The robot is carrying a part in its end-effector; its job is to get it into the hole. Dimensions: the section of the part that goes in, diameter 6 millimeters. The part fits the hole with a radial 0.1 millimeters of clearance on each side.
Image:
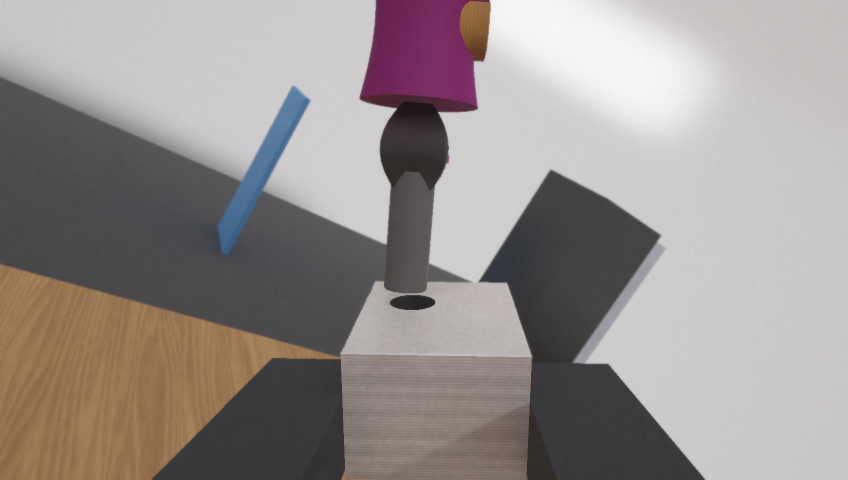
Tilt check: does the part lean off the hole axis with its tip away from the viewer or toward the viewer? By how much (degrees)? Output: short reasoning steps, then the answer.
If it were straight, the part would be seen about 72° from end-on
It's seen about 77° from end-on
Its back end leans 77 - 72 = 5° away from the viewer, so its tip points toward the viewer
Answer: Toward, 5 deg

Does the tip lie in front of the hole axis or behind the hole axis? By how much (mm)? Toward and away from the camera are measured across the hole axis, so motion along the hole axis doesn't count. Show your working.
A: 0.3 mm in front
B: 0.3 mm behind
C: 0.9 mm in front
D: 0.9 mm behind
Tip at (405, 288), hole at (412, 302)
Gap along the axis ≈ 2.3 mm
Pushed straight in, it lands at (405, 304)
Its miss has a component of 2.2 px toward the viewer
Scale that way ≈ 2.38 px/mm
Offset = 2.2 / 2.38 = 0.9 mm
Answer: C

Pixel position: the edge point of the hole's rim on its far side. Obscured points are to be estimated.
(412, 295)

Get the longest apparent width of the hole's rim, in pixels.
44 px

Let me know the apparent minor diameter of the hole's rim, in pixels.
15 px

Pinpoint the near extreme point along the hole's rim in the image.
(412, 309)

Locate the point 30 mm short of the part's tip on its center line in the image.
(421, 66)

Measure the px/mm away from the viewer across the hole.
2.4

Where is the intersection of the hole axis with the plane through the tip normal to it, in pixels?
(412, 286)
